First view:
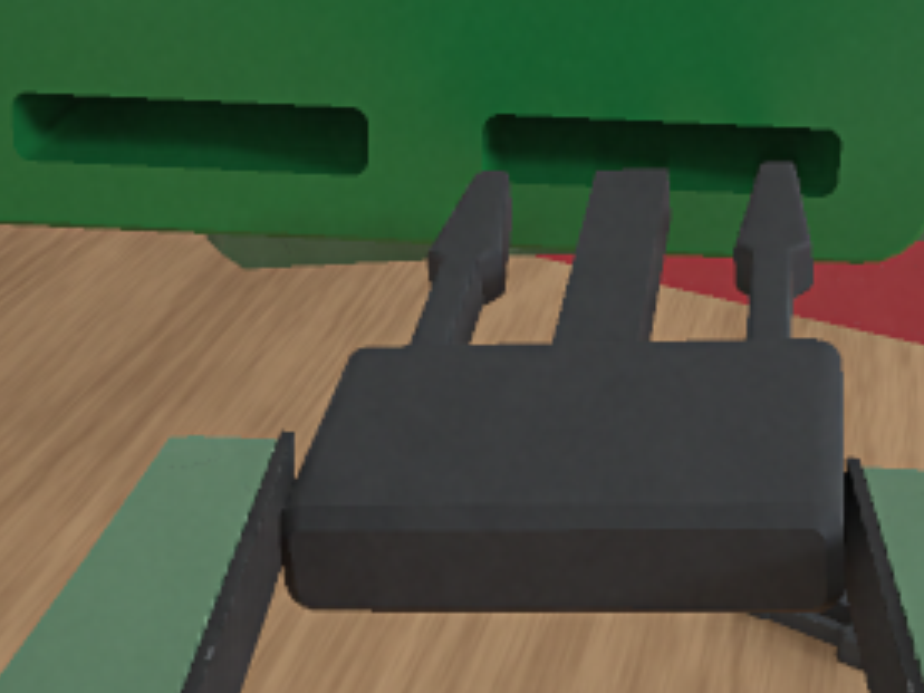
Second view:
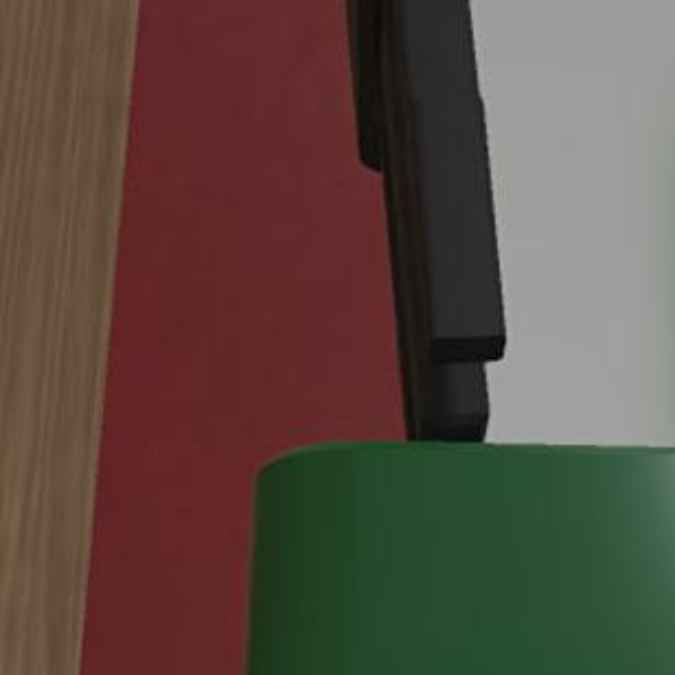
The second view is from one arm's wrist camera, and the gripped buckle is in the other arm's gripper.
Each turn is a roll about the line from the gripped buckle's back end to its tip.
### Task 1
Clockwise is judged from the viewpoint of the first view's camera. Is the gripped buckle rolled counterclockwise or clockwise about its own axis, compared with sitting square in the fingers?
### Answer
Counterclockwise
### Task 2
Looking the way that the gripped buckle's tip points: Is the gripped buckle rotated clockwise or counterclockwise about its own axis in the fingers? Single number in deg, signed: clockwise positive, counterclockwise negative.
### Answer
-7.0
